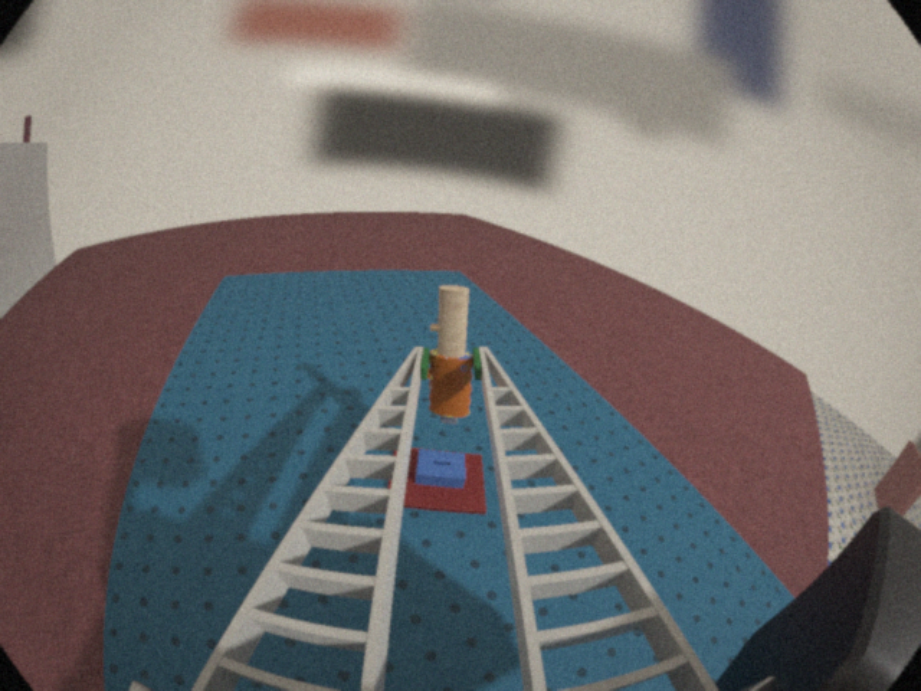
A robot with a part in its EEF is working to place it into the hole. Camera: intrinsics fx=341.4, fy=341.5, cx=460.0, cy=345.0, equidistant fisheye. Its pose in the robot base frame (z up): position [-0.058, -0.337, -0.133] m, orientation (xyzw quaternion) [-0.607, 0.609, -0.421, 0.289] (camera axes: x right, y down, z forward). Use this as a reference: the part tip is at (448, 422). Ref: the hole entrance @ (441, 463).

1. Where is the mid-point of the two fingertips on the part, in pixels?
(451, 353)
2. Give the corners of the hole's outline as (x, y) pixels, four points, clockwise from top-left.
(432, 460), (450, 462), (450, 465), (432, 463)
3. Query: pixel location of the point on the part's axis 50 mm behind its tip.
(453, 307)
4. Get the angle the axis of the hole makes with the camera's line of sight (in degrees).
41°
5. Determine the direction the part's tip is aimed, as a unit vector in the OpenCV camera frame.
[-0.05, 0.88, 0.48]
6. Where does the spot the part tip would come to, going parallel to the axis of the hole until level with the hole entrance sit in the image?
(442, 456)
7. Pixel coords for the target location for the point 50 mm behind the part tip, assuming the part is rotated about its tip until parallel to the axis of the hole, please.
(470, 309)
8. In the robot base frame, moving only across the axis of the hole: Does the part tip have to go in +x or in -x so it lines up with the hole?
-x
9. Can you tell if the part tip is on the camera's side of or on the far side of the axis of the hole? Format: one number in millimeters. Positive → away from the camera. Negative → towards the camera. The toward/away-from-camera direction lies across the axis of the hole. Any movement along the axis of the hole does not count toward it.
+3.9
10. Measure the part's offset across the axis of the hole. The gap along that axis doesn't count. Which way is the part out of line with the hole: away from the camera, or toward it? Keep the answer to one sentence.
It is out of line away from the camera.
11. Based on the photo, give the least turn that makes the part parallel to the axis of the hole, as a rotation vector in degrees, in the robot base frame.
[6, -1, 0]
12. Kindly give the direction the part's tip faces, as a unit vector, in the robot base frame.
[-0.02, -0.11, -0.99]
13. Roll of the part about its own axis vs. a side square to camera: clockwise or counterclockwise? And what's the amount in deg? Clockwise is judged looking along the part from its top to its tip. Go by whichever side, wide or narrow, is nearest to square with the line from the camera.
Hard to tell from this view: probably between 20° clockwise and 10° counterclockwise. I'd look again from closer, or from another side.
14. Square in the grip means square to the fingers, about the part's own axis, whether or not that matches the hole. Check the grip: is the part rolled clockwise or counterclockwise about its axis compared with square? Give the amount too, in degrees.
Can't tell exactly from this view: somewhere between 26° clockwise and 3° counterclockwise. I'd look again from closer, or from another side.
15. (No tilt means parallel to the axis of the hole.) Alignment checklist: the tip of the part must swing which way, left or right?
left
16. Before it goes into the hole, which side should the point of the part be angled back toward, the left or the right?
It should be angled back toward the left.
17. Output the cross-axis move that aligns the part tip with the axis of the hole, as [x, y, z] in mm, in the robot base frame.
[-3.9, 0.5, 0.0]
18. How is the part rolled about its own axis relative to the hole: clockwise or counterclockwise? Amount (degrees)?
Unclear from this view: probably between 20° clockwise and 9° counterclockwise. I'd look again from closer, or from another side.
